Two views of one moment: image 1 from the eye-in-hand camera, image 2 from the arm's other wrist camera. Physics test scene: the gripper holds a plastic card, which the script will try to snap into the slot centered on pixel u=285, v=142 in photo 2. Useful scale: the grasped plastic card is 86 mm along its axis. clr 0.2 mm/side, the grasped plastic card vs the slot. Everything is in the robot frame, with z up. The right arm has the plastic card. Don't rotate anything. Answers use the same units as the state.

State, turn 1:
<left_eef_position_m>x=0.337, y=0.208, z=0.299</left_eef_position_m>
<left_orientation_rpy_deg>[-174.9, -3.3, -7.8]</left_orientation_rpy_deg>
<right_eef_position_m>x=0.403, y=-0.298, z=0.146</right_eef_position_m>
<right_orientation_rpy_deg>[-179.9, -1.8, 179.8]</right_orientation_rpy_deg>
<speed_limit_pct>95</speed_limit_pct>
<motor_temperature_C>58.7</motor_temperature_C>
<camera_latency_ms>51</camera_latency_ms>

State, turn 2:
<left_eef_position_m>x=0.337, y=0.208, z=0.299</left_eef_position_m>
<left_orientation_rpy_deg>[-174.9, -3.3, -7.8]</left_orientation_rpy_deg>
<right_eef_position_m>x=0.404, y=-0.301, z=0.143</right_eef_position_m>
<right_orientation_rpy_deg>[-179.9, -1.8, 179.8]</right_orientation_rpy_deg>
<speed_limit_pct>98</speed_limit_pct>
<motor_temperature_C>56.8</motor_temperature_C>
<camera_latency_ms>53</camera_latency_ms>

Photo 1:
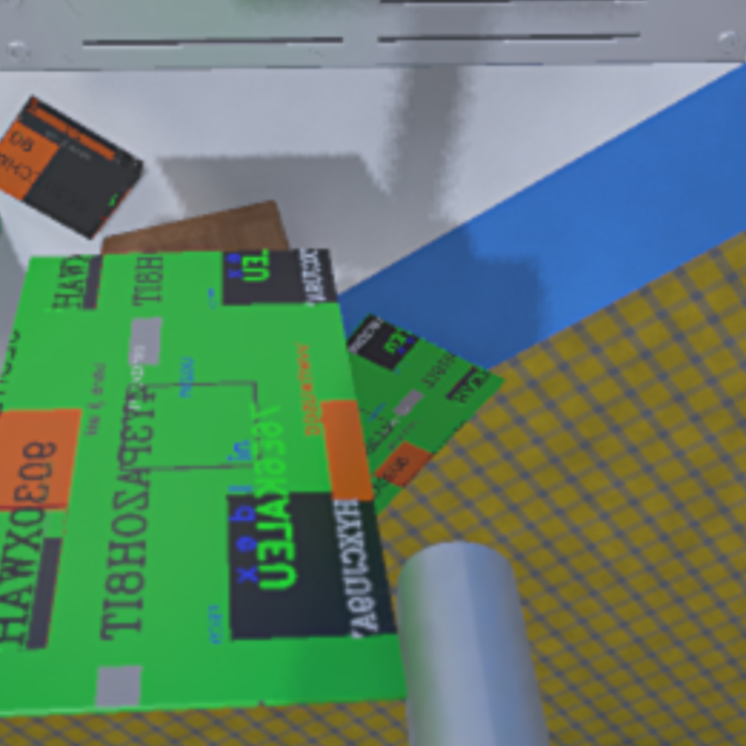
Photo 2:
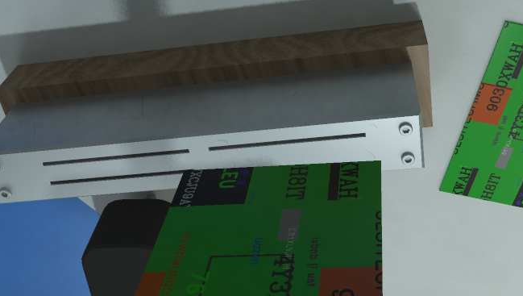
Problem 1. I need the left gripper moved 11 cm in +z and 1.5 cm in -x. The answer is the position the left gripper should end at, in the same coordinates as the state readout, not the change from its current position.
x=0.322, y=0.208, z=0.409

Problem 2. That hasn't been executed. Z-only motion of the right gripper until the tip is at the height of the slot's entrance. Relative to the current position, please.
x=0.000, y=0.000, z=-0.045
